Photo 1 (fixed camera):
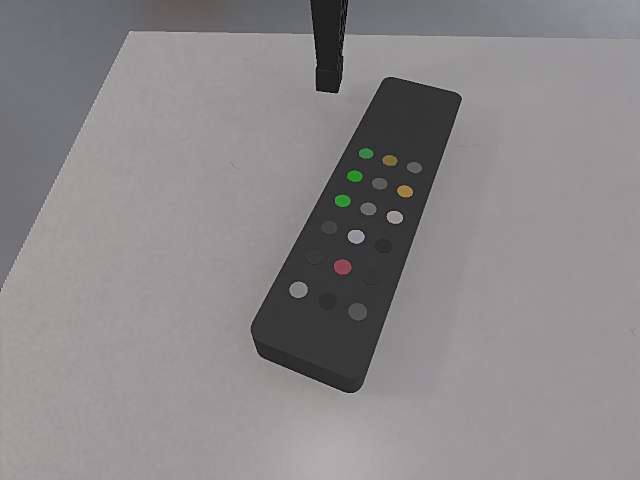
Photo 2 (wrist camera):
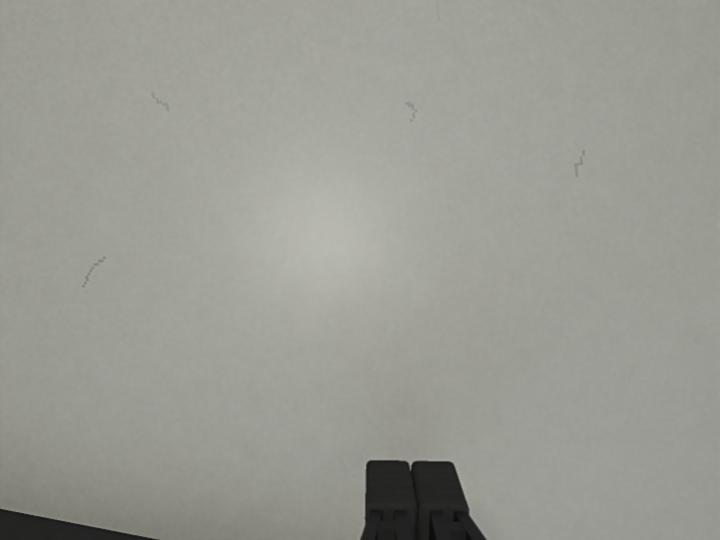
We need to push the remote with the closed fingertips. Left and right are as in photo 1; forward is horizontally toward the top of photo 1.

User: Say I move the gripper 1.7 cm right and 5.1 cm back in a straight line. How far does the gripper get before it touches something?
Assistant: About 3.4 cm
